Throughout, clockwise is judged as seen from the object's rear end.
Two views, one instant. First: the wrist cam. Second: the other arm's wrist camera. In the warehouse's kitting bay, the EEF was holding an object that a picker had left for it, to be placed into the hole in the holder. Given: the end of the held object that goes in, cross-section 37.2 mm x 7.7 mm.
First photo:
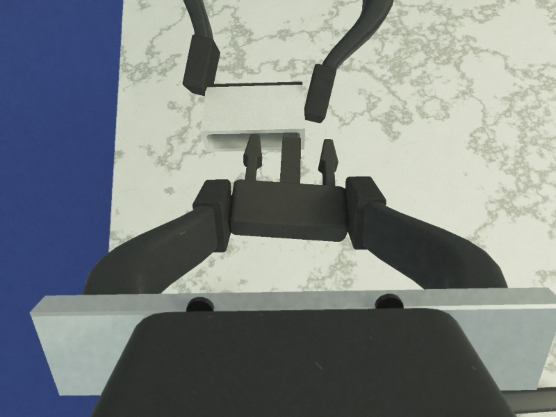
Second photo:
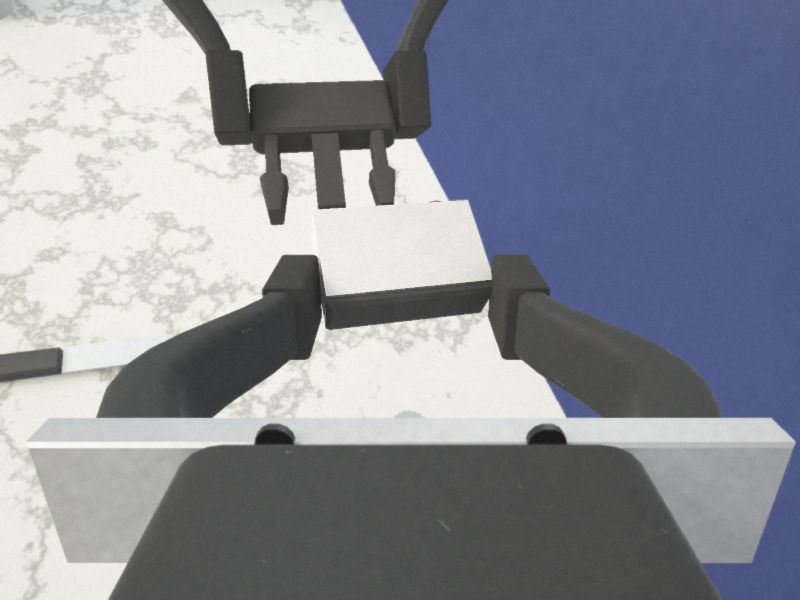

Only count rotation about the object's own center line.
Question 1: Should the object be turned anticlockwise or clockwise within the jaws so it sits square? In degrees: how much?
anticlockwise, 4 degrees
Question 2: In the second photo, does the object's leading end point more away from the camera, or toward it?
toward
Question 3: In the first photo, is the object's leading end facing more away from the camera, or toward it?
away
